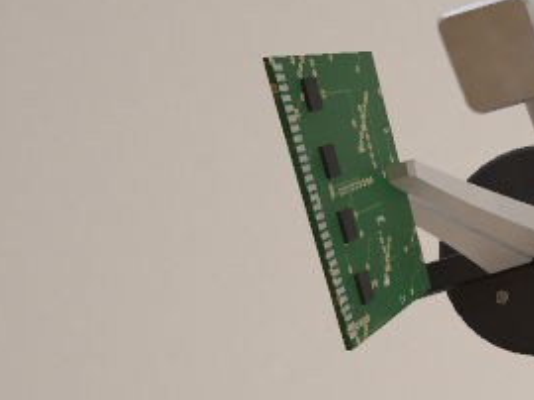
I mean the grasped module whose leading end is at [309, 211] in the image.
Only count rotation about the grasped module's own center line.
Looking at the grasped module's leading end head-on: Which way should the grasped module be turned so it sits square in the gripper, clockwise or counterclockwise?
counterclockwise
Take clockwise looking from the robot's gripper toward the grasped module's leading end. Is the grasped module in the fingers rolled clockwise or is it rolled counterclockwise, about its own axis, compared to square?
counterclockwise
